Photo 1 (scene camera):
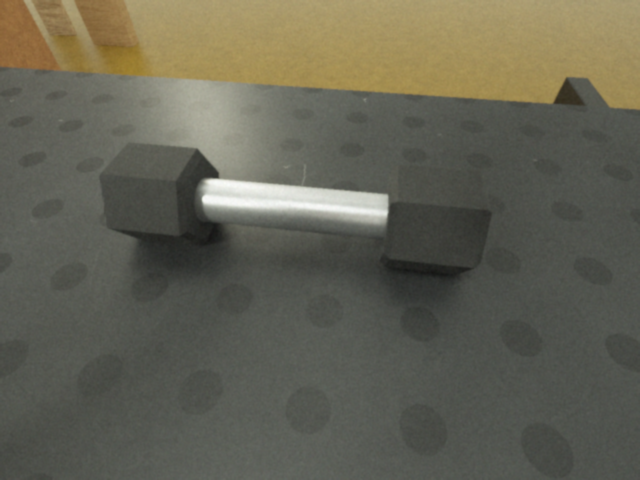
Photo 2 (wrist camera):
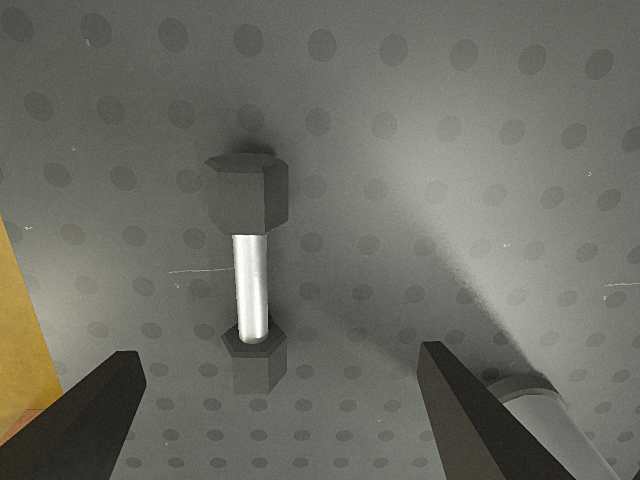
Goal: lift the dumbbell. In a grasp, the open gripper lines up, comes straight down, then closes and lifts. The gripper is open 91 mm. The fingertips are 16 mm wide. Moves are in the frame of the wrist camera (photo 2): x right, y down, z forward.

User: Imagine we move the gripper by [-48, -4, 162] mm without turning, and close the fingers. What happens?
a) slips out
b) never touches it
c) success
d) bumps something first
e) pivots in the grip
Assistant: c

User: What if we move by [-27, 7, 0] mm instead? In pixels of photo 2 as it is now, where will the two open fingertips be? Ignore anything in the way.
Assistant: [59, 388] and [337, 379]

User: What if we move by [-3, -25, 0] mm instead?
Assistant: [134, 289] and [410, 282]

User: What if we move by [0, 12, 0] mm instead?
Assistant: [142, 403] and [418, 393]

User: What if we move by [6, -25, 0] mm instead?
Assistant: [160, 290] and [436, 283]
